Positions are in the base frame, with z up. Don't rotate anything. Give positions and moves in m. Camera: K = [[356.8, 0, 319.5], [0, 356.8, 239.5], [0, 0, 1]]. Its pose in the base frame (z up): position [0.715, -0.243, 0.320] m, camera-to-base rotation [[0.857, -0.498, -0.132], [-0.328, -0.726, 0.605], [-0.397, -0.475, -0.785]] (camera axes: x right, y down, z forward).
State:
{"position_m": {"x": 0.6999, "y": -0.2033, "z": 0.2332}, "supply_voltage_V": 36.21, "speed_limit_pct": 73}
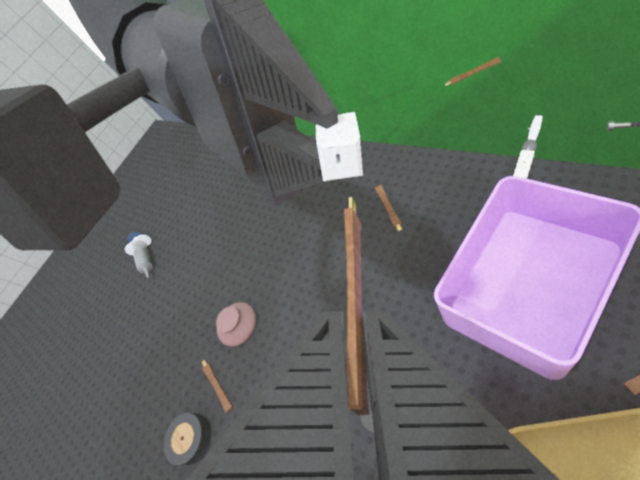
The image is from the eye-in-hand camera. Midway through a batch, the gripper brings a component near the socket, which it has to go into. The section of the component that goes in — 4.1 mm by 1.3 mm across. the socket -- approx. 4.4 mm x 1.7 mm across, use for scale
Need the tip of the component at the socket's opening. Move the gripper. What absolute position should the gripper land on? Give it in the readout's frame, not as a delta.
{"x": 0.7030, "y": -0.1904, "z": 0.2409}
